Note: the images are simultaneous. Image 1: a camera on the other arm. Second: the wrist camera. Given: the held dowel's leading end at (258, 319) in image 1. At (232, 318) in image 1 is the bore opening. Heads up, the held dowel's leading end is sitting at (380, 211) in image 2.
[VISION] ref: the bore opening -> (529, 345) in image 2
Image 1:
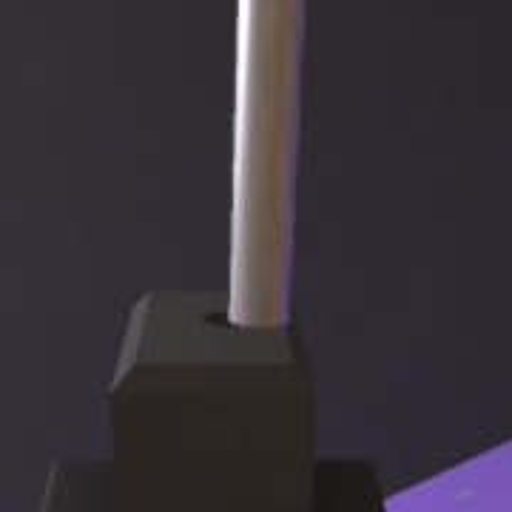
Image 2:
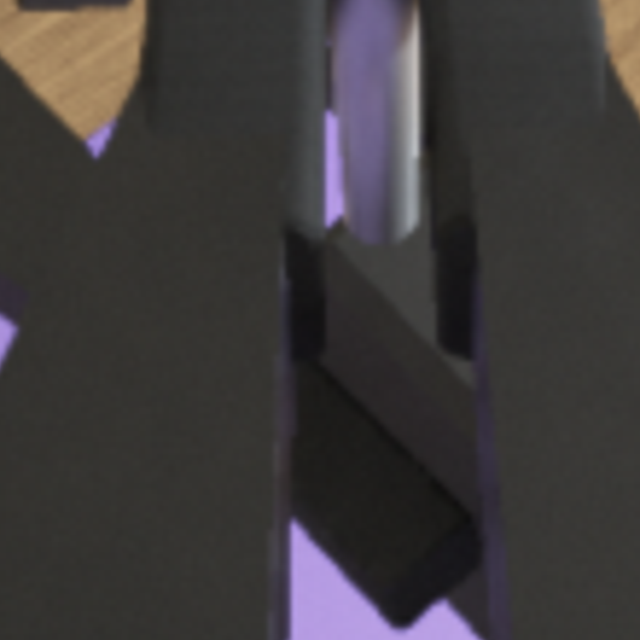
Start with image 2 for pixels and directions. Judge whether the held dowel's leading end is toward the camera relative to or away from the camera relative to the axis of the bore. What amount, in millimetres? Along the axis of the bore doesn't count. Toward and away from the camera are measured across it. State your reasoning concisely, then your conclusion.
Image 2: tip at (380, 211), bore at (529, 345)
Image 1: tip at (258, 319), bore at (232, 318)
Let g be the gap along the axis, d the offset away from image 2's camera, and s the offset to the right in image 2
s ≈ -13.1 mm
In image 2 it looks 9.1 mm out along the axis: 0.37 g + 0.92 d + 0.1 s = 9.1
In image 1 it looks -0.1 mm out along the axis: 0.97 g - 0.19 d + 0.18 s = -0.1
Solving: g = 4.2 mm, d = 9.6 mm
Answer: 9.6 mm away
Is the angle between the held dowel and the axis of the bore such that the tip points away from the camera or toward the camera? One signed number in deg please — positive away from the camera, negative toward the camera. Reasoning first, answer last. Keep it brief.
Tip at (380, 211)
30 mm back along its center line: (374, 43)
If it were straight, that would be at (375, 31)
The difference has a component of 11.5 px toward the camera
At about 12.22 px/mm, that's 11.5 / 12.22 = 0.9 mm
Its back end leans asin(0.9 / 30) = 2° that way, so its tip points away from the camera
Answer: 2
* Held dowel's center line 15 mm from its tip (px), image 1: (265, 168)
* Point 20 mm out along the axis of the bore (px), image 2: (544, 246)
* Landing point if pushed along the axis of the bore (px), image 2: (380, 232)
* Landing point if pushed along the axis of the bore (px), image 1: (258, 358)
